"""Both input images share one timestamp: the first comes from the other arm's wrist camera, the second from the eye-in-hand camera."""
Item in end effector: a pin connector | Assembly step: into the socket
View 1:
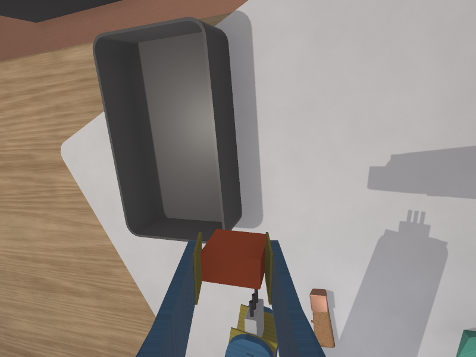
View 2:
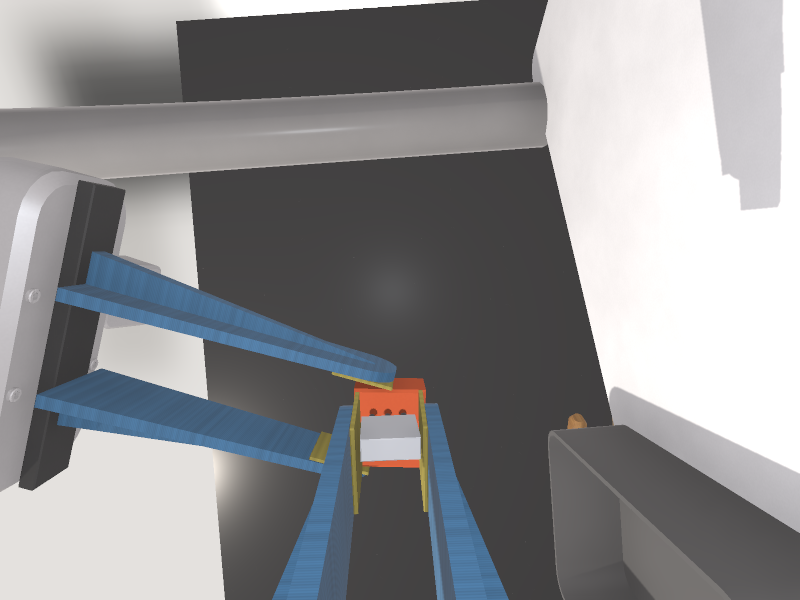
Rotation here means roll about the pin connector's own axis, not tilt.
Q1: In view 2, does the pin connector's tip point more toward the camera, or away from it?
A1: away
